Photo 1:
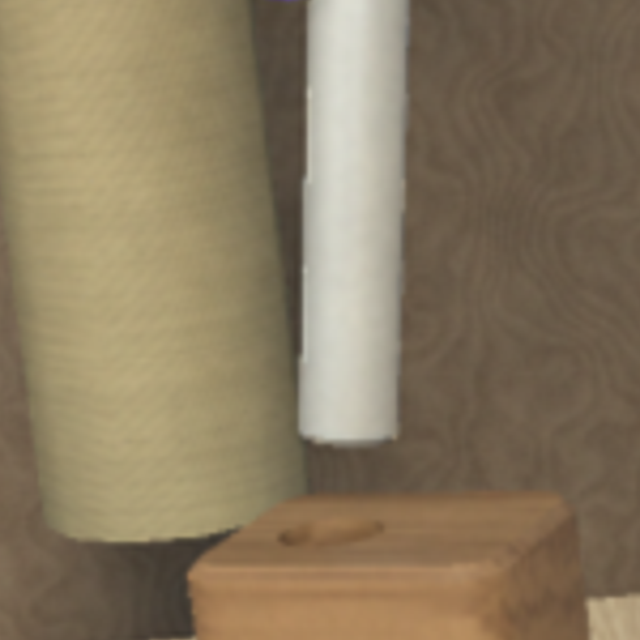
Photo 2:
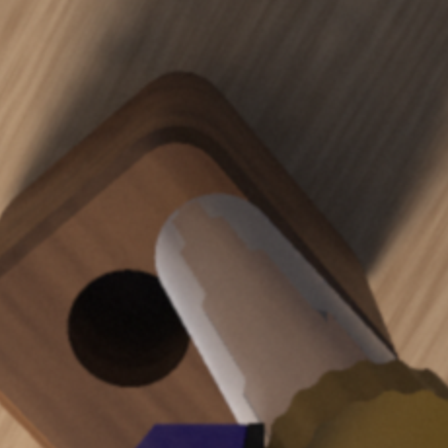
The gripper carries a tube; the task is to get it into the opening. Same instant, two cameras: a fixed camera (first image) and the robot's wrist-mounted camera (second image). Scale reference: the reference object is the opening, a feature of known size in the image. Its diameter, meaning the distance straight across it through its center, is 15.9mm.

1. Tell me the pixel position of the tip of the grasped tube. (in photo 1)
x=349, y=438

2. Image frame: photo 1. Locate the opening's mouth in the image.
x=331, y=532

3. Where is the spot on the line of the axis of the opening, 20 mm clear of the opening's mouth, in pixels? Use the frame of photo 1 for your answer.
x=315, y=400

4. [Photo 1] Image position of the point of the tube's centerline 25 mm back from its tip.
x=353, y=274

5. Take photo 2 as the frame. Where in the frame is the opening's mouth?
x=129, y=329

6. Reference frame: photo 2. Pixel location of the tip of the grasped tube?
x=215, y=252

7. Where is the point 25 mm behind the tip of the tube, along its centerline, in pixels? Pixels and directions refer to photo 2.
x=255, y=307

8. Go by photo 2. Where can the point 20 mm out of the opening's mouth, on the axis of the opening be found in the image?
x=122, y=376

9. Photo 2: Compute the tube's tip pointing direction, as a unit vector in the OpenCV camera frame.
[-0.25, -0.33, 0.91]

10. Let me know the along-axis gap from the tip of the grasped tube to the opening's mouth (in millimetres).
10.1

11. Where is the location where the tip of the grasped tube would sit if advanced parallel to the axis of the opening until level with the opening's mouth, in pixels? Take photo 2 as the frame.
x=214, y=234

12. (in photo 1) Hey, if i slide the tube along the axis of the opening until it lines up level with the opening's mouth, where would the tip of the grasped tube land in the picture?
x=356, y=503

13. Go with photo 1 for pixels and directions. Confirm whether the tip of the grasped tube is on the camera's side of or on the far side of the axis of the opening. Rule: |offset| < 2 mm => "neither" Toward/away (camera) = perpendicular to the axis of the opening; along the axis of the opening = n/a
Far side

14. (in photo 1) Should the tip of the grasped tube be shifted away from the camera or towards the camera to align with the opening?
Towards

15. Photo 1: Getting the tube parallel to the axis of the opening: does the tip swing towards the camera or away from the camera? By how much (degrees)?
4° away

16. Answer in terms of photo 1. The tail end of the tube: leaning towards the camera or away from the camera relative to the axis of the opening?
Away

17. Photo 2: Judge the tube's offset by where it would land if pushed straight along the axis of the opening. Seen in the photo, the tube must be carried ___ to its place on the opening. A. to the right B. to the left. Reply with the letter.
B

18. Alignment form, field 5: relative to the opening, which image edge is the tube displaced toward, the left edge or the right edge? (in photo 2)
Right edge
